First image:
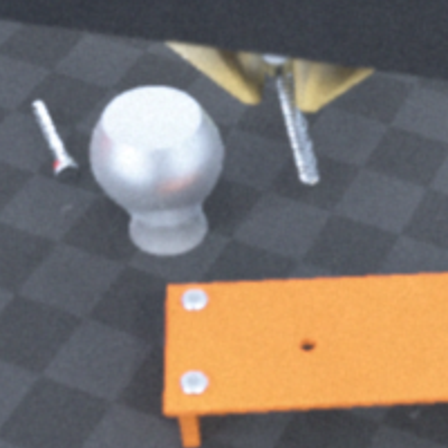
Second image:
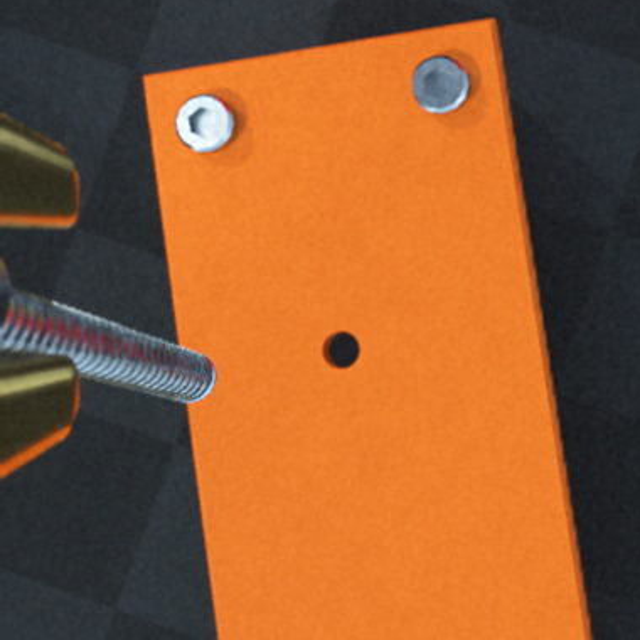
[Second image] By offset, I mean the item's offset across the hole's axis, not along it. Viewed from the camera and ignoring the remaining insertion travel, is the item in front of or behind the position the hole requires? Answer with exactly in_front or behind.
in_front
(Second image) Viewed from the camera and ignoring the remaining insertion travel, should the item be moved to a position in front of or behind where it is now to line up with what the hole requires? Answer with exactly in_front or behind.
behind
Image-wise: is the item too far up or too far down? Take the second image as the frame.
Too far down
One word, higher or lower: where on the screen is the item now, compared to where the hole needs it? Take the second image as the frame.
lower
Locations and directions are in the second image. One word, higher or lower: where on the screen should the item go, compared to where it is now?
higher
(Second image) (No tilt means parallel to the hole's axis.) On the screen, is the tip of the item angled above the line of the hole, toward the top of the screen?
No
